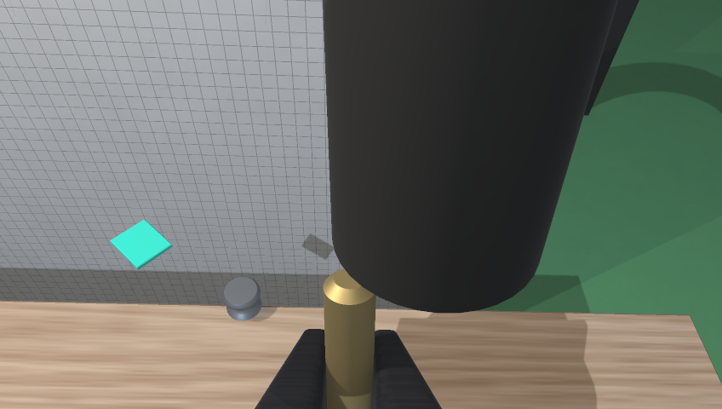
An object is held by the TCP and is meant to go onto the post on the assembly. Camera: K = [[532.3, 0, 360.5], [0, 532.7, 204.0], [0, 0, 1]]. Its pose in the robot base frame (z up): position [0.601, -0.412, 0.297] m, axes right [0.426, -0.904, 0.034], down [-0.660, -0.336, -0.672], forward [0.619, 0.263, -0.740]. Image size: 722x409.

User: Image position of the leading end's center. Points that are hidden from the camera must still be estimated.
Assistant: (434, 235)
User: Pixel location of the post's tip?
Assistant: (349, 278)
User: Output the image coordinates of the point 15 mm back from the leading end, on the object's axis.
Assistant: (456, 54)
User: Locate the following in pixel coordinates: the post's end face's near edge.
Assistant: (348, 289)
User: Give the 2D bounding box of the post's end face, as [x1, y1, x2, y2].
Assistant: [333, 267, 365, 289]
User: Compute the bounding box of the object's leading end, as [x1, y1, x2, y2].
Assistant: [332, 176, 538, 315]
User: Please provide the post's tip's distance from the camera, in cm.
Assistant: 5.4 cm
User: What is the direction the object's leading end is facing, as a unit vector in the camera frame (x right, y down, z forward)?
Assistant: [0.00, 0.78, 0.62]
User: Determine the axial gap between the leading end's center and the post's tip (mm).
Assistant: 10 mm
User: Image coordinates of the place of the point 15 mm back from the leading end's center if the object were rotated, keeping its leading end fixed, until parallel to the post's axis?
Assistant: (455, 45)
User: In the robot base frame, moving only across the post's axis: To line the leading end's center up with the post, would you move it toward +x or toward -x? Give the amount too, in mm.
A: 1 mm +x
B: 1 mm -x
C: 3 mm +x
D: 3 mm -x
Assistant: C
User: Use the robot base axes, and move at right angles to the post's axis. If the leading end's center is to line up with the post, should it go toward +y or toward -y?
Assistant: +y
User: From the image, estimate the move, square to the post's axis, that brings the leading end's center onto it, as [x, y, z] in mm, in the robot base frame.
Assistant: [3.1, 8.9, -1.9]
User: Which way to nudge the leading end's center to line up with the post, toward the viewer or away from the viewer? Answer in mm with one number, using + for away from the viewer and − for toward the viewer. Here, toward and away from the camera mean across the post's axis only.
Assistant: 6
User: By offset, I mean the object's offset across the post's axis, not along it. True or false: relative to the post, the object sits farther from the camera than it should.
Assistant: False
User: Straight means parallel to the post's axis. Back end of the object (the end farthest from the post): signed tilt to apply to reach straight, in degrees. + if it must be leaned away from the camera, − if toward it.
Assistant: 6°
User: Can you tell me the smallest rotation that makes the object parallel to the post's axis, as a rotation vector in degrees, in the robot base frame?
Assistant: [-2, 6, 0]
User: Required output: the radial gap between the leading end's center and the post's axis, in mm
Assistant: 10 mm
